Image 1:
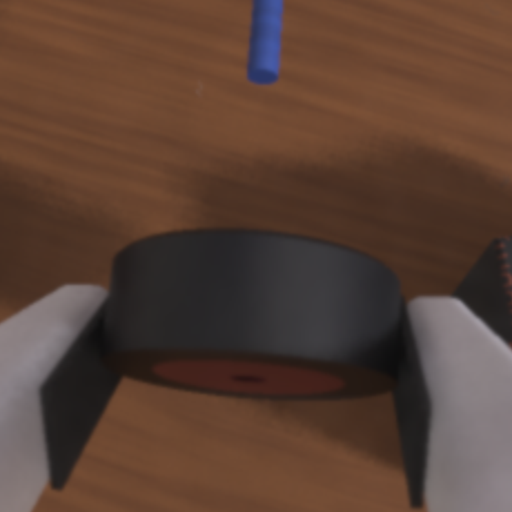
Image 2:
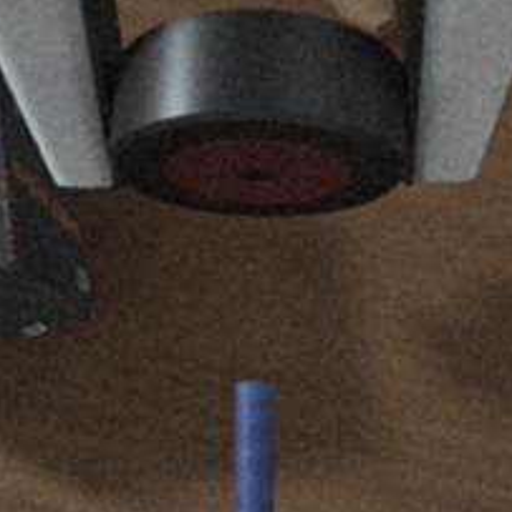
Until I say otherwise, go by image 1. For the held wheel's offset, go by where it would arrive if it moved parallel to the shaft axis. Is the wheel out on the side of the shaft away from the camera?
Yes

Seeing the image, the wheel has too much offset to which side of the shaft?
The right

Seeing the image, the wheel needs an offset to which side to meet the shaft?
The left
